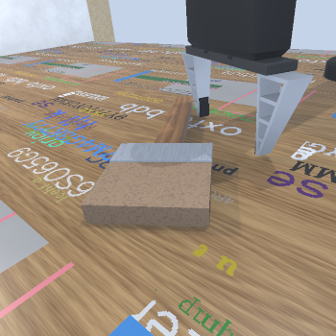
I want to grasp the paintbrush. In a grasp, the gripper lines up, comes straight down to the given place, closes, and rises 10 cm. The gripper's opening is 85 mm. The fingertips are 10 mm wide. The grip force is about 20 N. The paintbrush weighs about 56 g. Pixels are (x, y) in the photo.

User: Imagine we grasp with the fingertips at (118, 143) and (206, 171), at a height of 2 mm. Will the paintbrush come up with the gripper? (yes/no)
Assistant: no
